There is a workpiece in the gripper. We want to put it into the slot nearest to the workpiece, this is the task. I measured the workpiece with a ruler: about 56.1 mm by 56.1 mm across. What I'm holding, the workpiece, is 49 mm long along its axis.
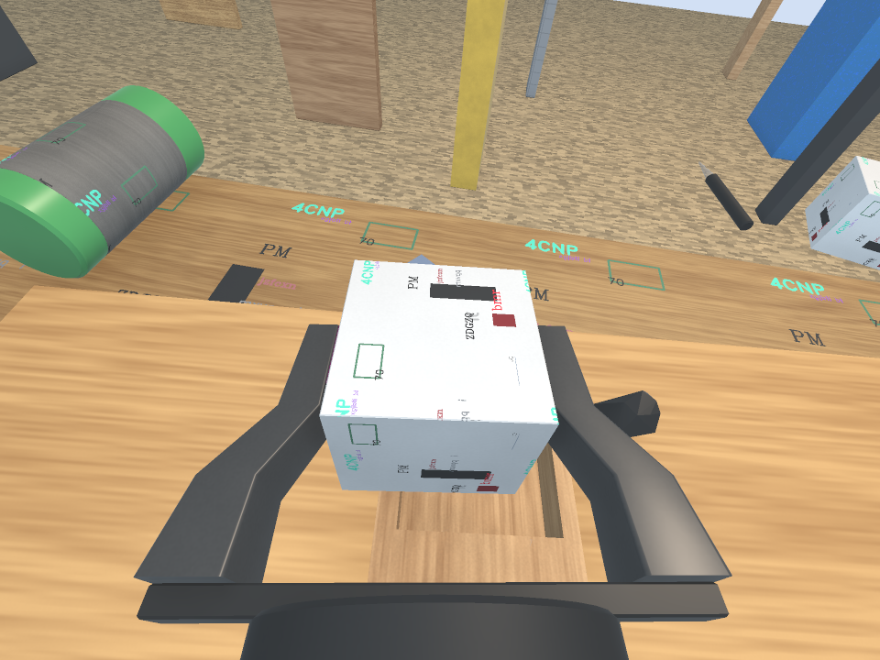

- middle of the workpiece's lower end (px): (431, 415)
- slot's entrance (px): (478, 451)
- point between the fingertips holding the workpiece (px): (437, 341)
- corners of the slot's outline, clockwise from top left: (410, 381), (543, 389), (563, 538), (396, 529)
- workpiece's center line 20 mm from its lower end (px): (434, 385)
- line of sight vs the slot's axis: 22 deg
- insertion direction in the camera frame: [-0.07, 0.60, 0.80]
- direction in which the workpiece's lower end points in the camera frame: [-0.08, 0.66, 0.75]
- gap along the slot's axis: 13.1 mm
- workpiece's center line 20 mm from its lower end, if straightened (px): (433, 389)
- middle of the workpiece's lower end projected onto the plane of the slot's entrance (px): (429, 429)
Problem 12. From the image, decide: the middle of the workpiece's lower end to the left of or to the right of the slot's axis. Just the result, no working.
left
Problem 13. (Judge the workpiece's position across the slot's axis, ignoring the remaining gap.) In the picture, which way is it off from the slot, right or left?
left
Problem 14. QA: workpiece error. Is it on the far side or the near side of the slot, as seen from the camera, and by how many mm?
Far side, 3.5 mm
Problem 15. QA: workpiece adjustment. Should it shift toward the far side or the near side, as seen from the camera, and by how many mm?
Near side, 3.5 mm
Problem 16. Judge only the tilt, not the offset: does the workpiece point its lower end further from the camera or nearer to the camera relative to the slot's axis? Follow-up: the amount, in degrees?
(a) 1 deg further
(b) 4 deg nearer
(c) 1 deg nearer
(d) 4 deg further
b
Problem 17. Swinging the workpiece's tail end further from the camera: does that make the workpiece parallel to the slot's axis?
no
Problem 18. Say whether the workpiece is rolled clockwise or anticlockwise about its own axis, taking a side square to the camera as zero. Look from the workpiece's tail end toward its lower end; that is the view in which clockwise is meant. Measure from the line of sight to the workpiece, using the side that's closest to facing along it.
anticlockwise
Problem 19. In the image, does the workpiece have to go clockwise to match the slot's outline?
Yes.
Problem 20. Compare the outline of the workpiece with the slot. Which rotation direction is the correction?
Clockwise
